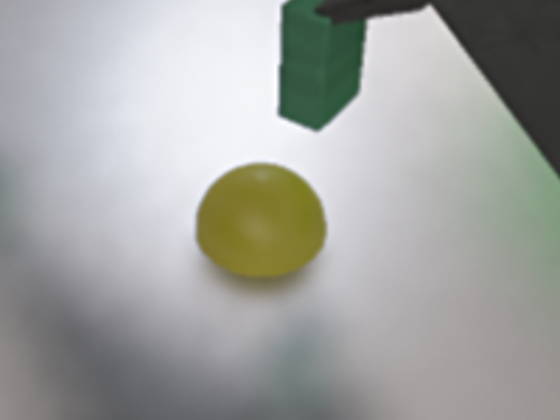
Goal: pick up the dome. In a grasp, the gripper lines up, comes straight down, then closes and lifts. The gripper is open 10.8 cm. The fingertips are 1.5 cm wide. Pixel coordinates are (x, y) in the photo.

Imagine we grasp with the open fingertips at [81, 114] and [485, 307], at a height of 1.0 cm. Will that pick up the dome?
No.
